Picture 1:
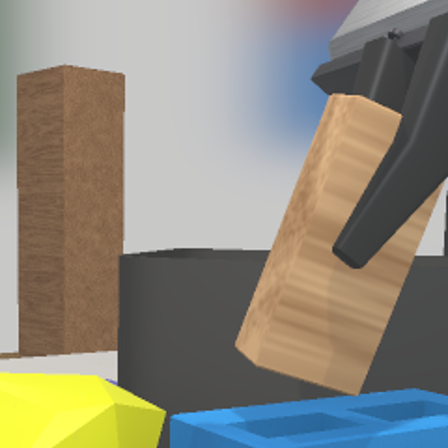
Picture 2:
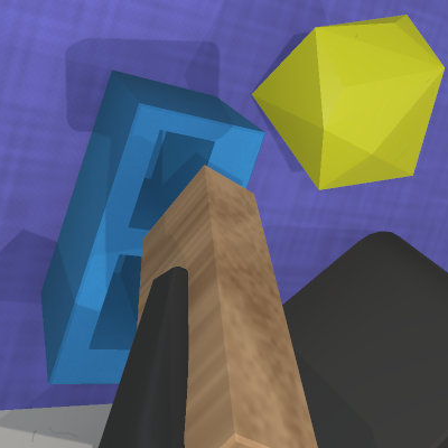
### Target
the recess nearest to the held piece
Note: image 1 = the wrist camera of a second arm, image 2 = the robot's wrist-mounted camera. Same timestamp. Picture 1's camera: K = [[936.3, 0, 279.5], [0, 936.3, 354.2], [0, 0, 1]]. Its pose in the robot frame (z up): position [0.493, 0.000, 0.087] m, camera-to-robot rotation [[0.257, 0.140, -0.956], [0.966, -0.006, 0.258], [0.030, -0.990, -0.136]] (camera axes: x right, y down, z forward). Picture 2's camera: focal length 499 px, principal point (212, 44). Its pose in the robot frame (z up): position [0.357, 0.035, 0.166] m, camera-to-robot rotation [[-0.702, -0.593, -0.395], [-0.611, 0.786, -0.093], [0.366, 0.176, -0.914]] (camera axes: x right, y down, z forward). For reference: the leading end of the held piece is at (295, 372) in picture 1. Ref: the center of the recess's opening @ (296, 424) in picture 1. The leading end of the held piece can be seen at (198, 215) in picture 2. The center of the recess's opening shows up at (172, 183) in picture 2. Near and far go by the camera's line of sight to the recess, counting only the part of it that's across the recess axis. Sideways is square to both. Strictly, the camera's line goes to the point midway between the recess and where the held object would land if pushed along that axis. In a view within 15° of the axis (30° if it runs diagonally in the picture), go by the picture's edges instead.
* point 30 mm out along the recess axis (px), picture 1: (300, 296)
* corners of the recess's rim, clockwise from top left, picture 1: (224, 423), (320, 412), (366, 425), (267, 438)
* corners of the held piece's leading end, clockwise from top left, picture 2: (204, 166), (250, 192), (191, 260), (146, 236)
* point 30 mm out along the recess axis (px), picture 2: (211, 241)
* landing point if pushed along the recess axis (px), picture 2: (184, 195)
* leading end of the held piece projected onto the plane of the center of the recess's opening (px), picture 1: (293, 419)
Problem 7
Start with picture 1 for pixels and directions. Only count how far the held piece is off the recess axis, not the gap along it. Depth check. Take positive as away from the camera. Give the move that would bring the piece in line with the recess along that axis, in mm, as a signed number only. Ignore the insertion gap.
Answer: -5.4
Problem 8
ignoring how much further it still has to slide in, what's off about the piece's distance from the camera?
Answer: it's too far
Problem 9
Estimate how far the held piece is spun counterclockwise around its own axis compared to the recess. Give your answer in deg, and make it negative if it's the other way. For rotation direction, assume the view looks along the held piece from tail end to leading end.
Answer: -15
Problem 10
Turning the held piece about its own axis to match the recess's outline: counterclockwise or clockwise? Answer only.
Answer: counterclockwise
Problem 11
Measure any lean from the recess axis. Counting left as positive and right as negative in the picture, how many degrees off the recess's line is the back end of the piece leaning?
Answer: -19°
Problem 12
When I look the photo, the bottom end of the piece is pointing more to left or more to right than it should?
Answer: left
